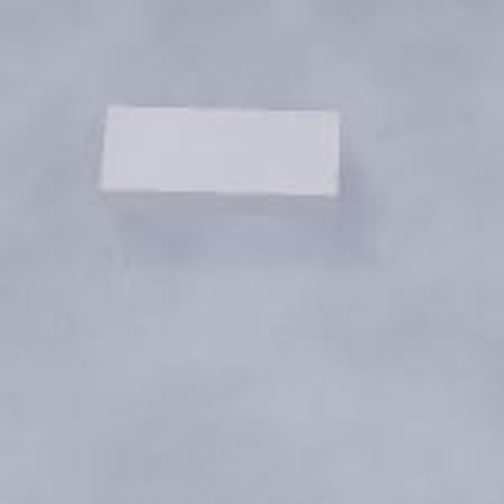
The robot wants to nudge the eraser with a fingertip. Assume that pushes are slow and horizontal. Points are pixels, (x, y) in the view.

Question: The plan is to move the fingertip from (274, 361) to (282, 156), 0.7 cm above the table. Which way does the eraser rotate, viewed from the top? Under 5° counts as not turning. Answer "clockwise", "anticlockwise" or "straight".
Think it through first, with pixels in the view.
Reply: In the view, it goes mostly up.
The center of mass is at (222, 161).
The push's line passes right of the center of mass.
Pushing up, right of the center of mass, turns it counterclockwise.
Answer: anticlockwise
